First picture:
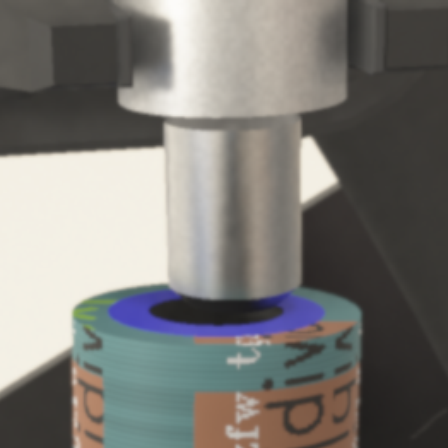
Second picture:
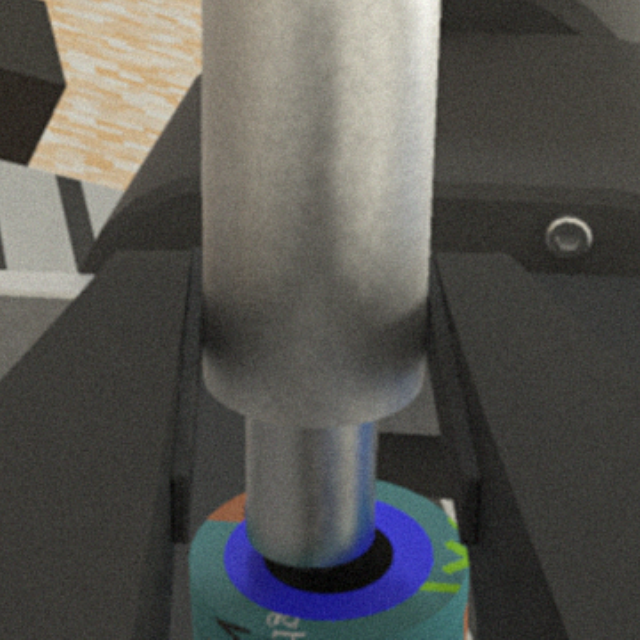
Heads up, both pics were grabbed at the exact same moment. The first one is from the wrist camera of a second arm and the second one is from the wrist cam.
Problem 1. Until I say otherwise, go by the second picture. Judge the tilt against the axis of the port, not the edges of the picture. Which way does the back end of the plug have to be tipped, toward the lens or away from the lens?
Toward the lens
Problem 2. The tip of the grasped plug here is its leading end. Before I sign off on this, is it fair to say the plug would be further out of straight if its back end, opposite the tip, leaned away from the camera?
Yes
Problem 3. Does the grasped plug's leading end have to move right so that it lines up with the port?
Yes
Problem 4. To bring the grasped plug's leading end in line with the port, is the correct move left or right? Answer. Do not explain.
Right
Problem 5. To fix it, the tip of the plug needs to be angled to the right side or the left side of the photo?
It needs to be angled to the right side.
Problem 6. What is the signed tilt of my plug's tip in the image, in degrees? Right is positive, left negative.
-2°
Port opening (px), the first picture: [216, 311]
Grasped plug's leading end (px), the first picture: [234, 300]
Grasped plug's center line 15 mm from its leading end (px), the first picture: [232, 82]
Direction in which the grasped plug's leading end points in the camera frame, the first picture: [0.03, 0.93, 0.36]
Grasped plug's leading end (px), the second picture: [309, 547]
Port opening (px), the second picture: [328, 554]
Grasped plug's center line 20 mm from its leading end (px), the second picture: [314, 294]
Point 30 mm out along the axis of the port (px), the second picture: [322, 173]
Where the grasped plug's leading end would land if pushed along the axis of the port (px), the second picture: [310, 554]
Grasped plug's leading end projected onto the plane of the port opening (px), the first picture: [234, 310]
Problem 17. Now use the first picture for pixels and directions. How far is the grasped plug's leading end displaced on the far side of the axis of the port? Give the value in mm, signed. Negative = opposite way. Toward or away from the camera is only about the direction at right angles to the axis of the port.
0.3
